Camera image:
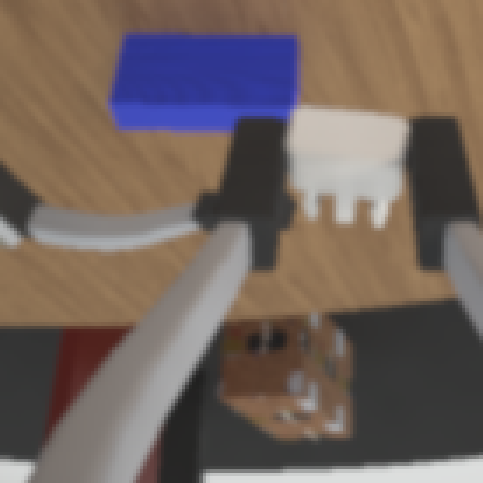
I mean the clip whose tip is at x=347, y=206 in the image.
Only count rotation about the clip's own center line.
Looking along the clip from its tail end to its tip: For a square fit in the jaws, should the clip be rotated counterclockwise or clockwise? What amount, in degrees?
7.3° counterclockwise

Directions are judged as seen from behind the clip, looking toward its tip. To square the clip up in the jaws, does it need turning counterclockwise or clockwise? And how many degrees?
7.3° counterclockwise
